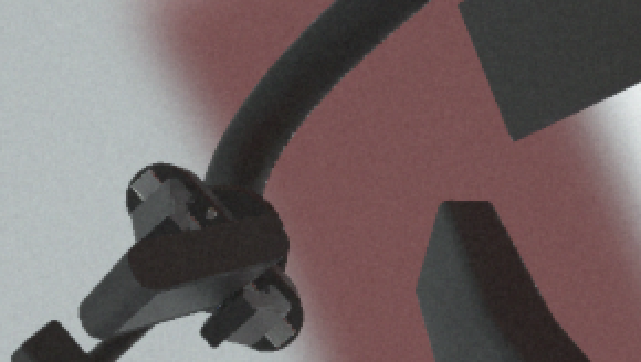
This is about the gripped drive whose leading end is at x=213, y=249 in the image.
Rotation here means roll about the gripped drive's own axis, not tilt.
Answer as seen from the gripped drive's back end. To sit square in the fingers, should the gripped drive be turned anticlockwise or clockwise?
clockwise
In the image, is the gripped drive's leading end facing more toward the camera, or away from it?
toward
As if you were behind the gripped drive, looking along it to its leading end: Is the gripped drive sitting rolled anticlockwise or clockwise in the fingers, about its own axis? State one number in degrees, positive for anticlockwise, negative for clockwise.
+23.7
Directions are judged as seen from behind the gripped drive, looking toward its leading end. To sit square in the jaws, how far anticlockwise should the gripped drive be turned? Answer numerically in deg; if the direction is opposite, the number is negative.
-23.7
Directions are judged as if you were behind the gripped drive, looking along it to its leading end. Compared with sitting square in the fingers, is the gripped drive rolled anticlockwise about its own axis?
yes
